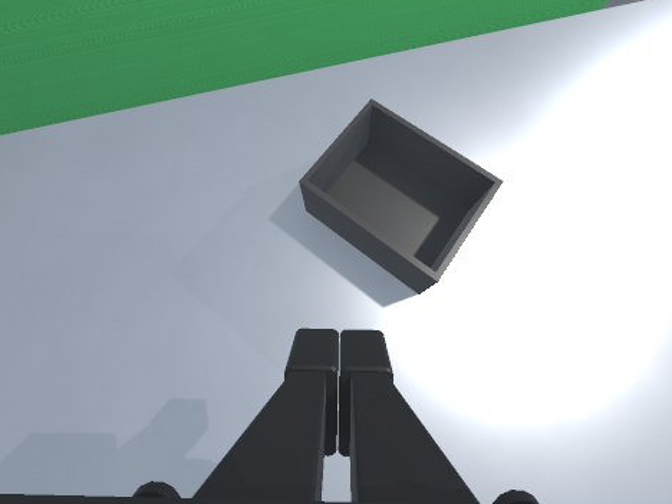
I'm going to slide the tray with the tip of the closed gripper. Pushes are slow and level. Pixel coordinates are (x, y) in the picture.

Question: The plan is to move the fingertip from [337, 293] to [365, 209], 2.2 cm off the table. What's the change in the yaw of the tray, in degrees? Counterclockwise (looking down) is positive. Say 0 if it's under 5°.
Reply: -15
